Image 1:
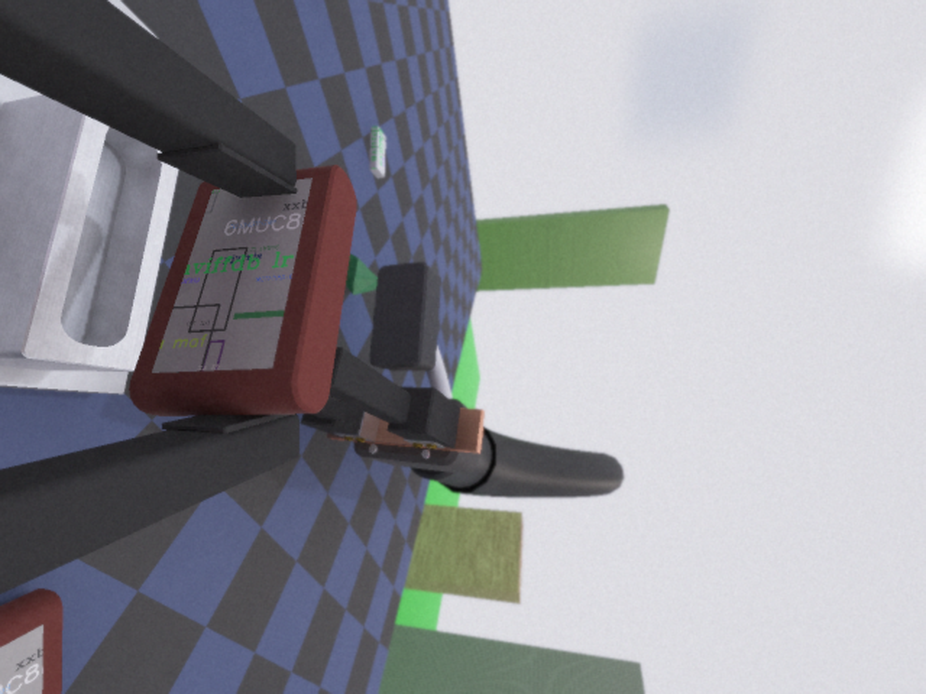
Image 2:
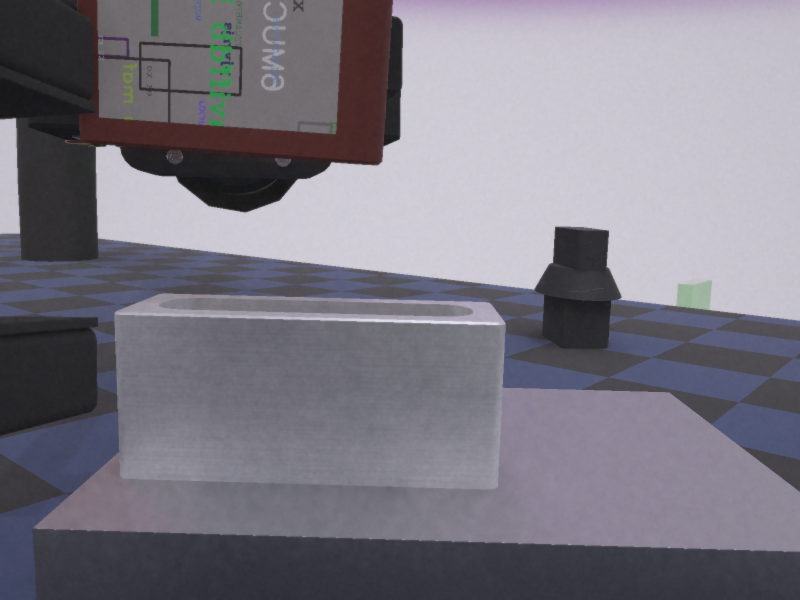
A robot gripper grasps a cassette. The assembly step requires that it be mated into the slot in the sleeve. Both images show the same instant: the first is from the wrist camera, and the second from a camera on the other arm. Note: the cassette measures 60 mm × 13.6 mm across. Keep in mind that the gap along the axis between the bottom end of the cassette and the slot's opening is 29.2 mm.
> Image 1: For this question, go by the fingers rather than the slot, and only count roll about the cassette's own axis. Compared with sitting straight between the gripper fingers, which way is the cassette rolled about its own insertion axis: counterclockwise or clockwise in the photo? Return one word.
clockwise
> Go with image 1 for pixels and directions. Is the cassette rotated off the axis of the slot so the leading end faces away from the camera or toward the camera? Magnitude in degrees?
toward, 4 degrees
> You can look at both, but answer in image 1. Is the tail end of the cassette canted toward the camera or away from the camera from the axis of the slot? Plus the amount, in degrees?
away, 4 degrees
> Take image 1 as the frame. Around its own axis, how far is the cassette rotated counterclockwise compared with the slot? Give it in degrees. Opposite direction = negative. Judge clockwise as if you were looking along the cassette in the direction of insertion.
-10
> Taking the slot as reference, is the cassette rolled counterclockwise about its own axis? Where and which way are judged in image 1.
no
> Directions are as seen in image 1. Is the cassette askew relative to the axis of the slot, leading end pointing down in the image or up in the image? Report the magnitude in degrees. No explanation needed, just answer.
down, 1 degree
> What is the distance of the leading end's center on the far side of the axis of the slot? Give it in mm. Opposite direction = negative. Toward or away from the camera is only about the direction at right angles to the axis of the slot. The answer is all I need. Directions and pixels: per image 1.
-9.7
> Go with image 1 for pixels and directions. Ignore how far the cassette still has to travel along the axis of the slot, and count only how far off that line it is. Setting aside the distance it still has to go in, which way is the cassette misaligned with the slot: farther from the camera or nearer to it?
Nearer
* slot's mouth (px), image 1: (117, 233)
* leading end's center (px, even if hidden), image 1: (190, 289)
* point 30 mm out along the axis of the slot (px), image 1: (211, 224)
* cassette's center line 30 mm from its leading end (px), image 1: (307, 280)
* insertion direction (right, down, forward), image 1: [-0.98, 0.01, 0.21]
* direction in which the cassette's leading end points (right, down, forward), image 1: [-0.99, 0.04, 0.15]
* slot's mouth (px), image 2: (317, 306)
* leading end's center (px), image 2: (229, 153)
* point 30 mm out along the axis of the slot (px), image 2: (318, 151)
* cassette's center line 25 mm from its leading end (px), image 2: (232, 17)
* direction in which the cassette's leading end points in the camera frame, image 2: [-0.07, 0.98, 0.21]
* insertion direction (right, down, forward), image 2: [-0.02, 0.99, 0.15]
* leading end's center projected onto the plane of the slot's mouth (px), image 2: (230, 303)
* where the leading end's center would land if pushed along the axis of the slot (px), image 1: (95, 294)
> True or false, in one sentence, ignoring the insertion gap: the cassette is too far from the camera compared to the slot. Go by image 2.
True, it is too far from the camera.
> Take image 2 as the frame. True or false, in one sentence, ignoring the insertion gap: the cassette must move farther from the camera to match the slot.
False, it must not move farther from the camera.
